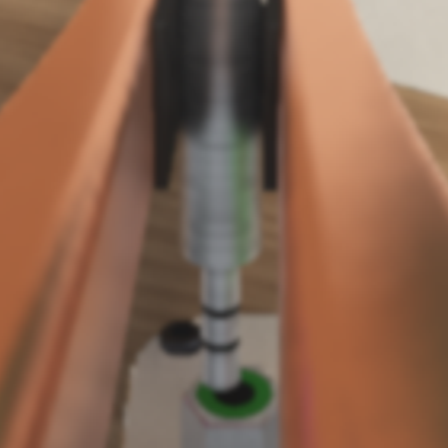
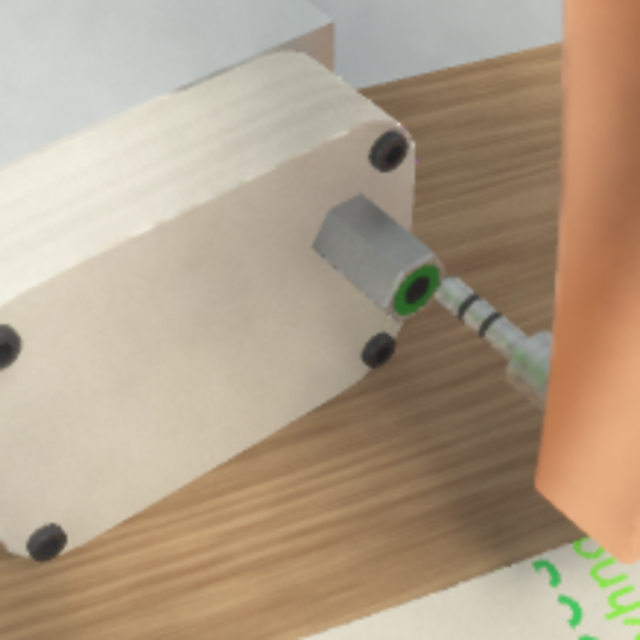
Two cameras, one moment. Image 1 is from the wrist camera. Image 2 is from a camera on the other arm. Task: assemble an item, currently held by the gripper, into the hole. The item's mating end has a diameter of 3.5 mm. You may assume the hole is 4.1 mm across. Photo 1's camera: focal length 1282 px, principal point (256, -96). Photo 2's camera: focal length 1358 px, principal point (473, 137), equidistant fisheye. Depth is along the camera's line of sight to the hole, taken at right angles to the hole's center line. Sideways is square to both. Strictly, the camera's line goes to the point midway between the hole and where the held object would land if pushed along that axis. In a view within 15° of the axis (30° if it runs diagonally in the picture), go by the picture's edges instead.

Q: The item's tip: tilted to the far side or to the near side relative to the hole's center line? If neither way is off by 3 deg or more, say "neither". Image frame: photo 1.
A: neither
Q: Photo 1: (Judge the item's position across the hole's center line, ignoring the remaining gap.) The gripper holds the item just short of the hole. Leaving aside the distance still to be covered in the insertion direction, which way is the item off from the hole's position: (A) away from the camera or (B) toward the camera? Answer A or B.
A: B
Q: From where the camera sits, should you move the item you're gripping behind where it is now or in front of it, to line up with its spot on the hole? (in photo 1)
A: Behind
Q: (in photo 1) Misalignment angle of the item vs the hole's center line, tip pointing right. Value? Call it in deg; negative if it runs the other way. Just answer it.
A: 0
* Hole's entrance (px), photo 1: (234, 393)
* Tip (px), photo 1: (220, 381)
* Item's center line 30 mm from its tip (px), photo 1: (221, 78)
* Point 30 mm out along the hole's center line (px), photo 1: (236, 101)
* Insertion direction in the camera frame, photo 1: [-0.01, 0.95, 0.30]
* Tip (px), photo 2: (443, 286)
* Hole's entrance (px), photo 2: (416, 289)
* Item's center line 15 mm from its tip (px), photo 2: (535, 362)
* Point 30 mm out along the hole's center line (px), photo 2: (603, 444)
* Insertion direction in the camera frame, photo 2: [-0.68, -0.50, 0.54]
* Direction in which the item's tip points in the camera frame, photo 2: [-0.68, -0.51, 0.53]
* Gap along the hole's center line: 3 mm
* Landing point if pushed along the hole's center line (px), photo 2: (426, 271)
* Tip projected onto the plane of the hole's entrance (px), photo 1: (220, 408)
